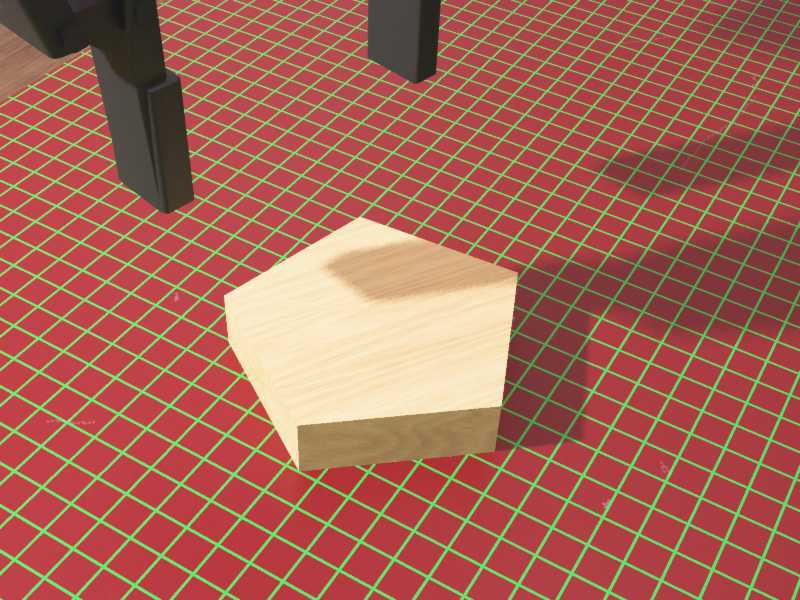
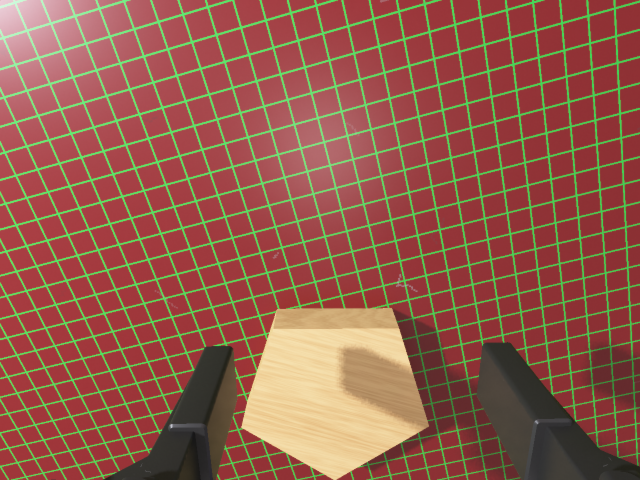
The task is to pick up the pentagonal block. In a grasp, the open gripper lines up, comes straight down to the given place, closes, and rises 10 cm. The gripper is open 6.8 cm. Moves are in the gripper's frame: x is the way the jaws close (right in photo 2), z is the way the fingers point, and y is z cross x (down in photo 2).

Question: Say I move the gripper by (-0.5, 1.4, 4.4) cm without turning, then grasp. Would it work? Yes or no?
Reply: Yes

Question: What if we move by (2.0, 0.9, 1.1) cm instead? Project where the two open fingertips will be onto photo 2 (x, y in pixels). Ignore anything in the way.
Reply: (308, 375) and (528, 372)

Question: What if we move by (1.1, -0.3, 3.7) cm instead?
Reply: (284, 304) and (475, 302)

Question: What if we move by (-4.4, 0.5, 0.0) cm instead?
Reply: (81, 389) and (321, 386)

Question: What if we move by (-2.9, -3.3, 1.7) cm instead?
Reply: (138, 242) and (370, 239)

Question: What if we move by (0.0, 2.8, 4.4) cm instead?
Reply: (260, 366) and (432, 363)

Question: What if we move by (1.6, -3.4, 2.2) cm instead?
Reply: (292, 234) and (516, 231)

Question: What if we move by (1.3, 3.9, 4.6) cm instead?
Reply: (294, 386) and (461, 384)
